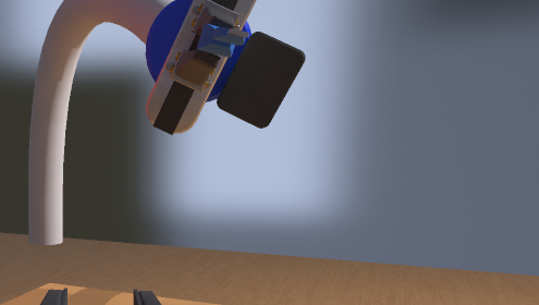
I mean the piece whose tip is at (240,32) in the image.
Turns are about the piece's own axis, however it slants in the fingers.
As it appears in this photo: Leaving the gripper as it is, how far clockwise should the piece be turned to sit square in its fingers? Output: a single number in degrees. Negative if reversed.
10
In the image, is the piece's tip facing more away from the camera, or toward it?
Toward
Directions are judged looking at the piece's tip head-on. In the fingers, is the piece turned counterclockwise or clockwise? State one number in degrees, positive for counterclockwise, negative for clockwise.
10
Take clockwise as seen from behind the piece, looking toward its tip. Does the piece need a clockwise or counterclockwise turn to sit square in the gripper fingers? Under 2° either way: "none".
Counterclockwise
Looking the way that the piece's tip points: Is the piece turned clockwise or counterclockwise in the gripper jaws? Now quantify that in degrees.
Clockwise, 10°
